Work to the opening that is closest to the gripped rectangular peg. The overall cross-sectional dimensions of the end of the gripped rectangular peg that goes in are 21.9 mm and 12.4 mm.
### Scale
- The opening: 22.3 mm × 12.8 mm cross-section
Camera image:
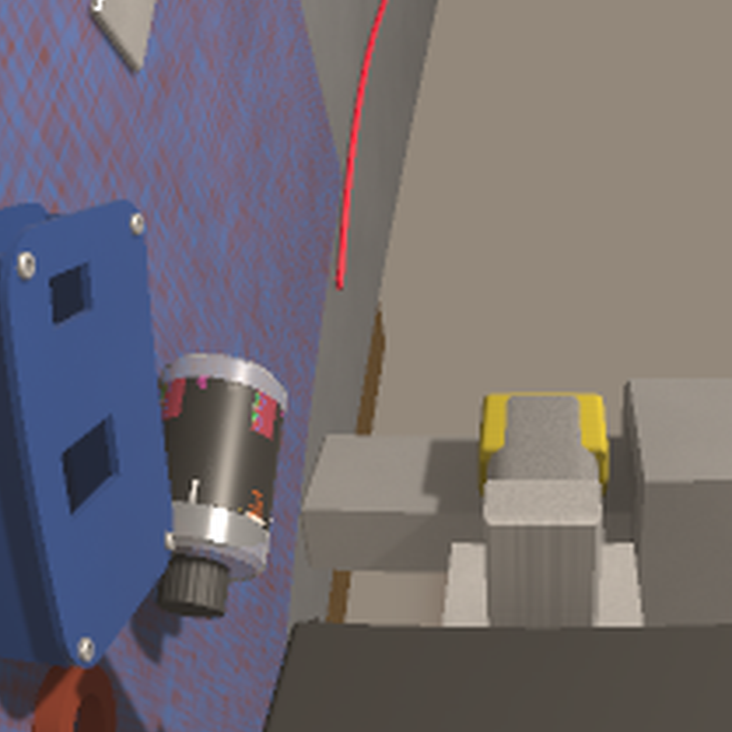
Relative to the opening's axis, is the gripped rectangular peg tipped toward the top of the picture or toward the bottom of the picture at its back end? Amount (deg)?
0.0 deg
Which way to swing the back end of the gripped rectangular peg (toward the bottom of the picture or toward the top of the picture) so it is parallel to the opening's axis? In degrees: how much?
0.0 deg
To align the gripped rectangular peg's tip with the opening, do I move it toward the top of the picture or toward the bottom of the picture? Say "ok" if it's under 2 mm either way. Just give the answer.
Up
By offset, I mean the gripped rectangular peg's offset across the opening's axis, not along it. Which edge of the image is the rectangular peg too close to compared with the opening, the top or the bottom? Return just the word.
bottom
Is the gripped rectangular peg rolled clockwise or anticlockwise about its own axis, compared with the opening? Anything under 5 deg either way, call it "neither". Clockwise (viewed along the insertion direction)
Anticlockwise
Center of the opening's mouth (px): (92, 465)
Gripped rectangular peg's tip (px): (315, 499)
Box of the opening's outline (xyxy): [60, 412, 120, 522]
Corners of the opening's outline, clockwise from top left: (60, 454), (112, 412), (120, 475), (72, 522)
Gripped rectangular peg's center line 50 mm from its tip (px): (611, 503)
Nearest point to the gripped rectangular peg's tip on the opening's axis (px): (318, 476)
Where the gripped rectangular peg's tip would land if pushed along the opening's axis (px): (87, 487)
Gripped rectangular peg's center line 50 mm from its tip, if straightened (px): (611, 503)
